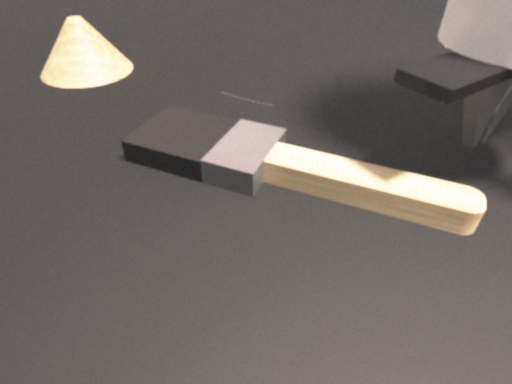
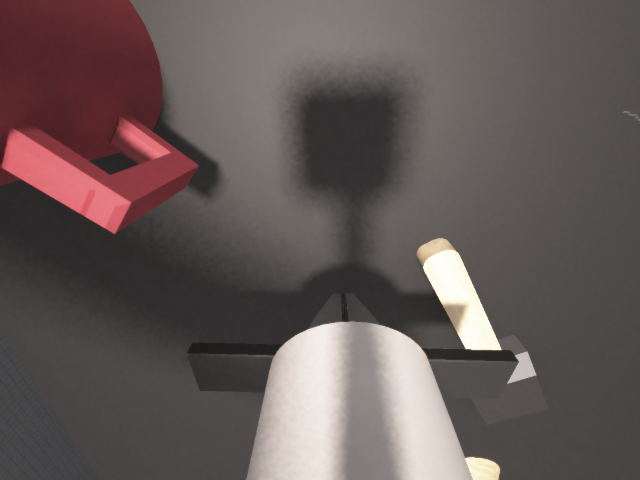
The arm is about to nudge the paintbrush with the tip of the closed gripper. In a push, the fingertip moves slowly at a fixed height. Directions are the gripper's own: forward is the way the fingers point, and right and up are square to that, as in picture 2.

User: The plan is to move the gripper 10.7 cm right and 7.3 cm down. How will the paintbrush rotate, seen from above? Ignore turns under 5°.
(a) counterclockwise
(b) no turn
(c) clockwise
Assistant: a
